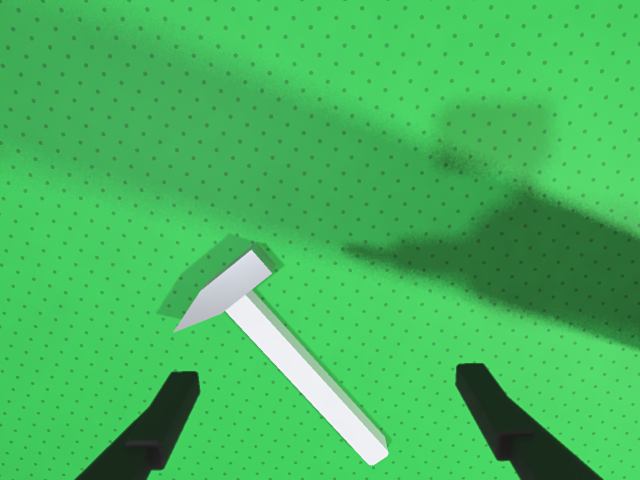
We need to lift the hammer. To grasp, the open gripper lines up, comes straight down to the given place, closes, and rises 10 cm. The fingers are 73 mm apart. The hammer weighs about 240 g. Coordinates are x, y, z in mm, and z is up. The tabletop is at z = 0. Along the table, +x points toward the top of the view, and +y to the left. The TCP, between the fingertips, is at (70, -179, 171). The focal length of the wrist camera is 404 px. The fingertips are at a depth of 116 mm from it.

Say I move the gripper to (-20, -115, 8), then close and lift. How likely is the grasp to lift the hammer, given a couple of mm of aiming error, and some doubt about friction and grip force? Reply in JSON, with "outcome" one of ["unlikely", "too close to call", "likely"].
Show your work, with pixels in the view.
Open fingertips: (185, 361) and (284, 359)
Their height above the table: 8 mm
Way in: a finger hits the hammer at (294, 367).
Answer: {"outcome": "unlikely"}
